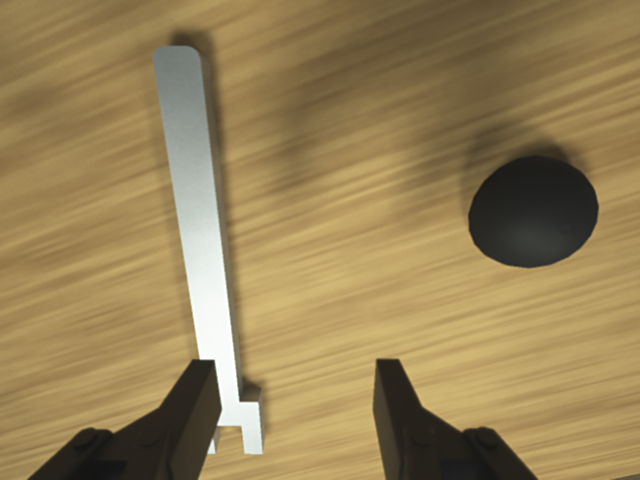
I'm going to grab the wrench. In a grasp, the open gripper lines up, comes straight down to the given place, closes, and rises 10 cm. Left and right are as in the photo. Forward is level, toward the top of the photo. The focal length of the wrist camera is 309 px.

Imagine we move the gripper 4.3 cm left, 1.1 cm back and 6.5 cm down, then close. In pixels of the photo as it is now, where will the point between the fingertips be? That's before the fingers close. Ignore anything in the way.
[226, 306]

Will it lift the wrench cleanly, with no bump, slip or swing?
Yes.

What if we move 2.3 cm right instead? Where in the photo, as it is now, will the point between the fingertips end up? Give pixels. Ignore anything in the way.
[367, 385]

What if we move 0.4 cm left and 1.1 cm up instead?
[281, 415]

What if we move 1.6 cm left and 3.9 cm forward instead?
[238, 280]
